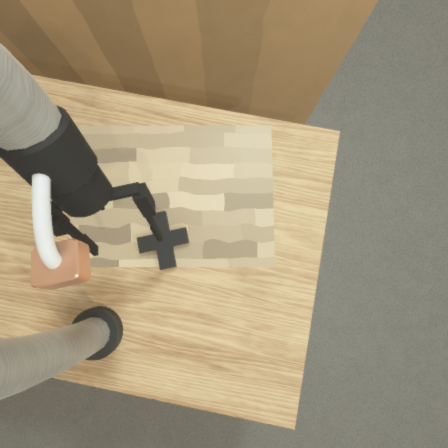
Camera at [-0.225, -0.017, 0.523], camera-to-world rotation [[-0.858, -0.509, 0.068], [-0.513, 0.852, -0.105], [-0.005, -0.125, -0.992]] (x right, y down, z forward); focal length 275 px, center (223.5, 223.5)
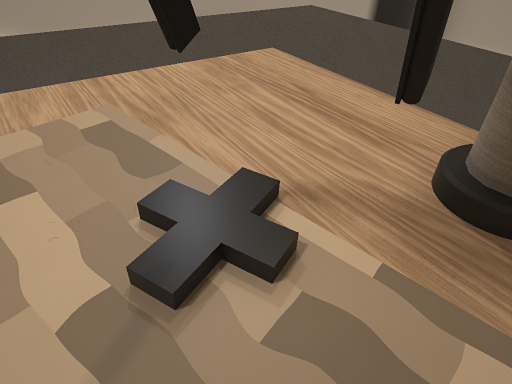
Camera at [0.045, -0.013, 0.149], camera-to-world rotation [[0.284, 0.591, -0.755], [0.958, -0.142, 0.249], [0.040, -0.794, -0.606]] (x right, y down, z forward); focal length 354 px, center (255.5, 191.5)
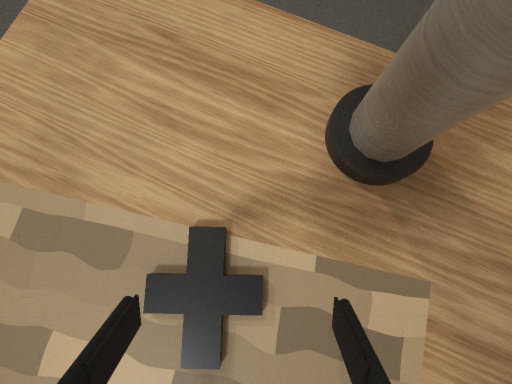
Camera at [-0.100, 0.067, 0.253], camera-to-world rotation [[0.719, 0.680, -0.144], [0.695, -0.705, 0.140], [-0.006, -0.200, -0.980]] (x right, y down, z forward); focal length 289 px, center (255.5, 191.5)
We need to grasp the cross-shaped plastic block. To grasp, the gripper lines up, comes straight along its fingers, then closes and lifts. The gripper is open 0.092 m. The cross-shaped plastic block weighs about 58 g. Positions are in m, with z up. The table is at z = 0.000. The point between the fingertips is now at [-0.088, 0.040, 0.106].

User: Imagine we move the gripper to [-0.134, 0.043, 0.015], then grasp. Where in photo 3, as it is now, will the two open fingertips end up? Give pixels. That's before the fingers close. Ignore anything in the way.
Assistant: [150, 242] and [263, 243]

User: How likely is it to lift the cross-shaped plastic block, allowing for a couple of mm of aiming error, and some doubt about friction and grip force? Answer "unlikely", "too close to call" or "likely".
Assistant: too close to call
